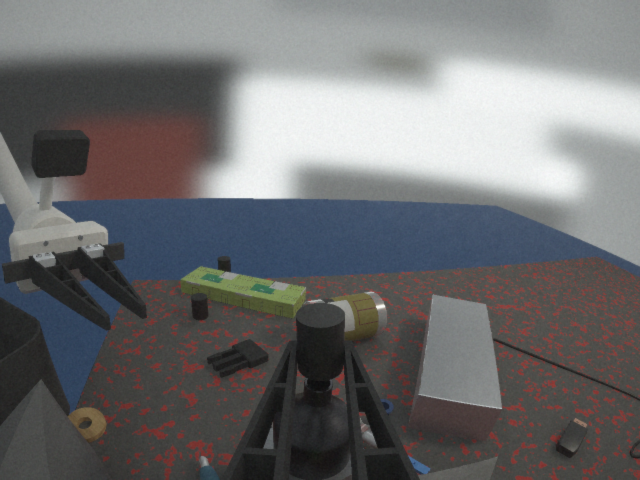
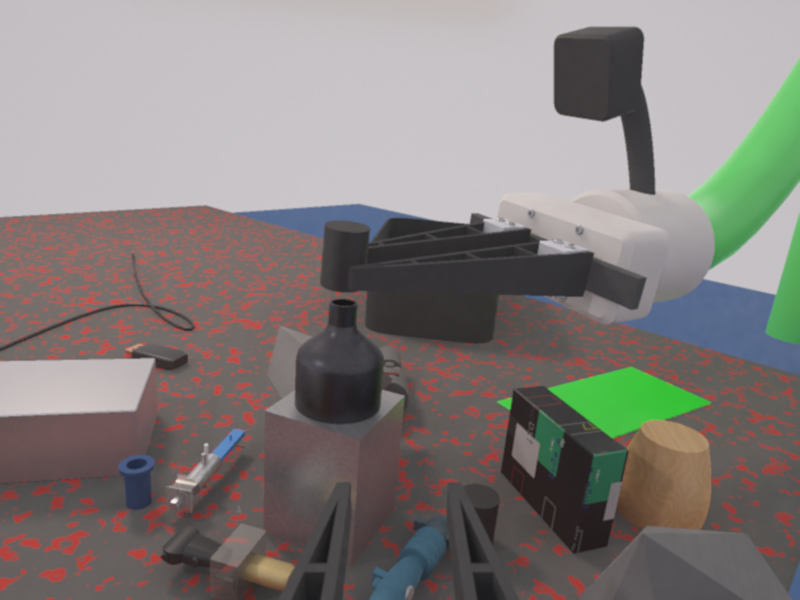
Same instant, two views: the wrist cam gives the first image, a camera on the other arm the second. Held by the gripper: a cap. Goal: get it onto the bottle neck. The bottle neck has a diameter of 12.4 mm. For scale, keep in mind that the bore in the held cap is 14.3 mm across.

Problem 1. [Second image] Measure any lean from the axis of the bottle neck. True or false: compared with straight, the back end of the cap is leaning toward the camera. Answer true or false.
true

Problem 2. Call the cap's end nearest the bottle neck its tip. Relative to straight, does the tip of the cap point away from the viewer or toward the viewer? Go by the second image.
away
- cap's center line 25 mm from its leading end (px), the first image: (320, 316)
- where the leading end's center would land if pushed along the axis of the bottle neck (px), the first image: (319, 380)
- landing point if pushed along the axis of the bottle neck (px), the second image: (341, 302)
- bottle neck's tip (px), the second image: (343, 302)
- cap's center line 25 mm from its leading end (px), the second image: (347, 228)
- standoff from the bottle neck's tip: 0.79 cm
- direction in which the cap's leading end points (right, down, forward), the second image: [-0.12, 0.93, 0.35]
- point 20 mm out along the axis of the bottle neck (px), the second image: (345, 257)

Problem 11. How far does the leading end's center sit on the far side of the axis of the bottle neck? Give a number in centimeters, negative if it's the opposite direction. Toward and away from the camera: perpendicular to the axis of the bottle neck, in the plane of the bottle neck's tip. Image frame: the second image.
-0.04

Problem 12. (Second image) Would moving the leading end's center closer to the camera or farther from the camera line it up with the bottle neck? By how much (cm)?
farther, 0.04 cm
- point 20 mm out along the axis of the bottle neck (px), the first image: (322, 345)
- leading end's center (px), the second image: (341, 285)
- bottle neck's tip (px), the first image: (318, 382)
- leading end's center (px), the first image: (320, 366)

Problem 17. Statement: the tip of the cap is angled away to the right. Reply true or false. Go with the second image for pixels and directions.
false

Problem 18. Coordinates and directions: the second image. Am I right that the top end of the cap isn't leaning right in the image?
No
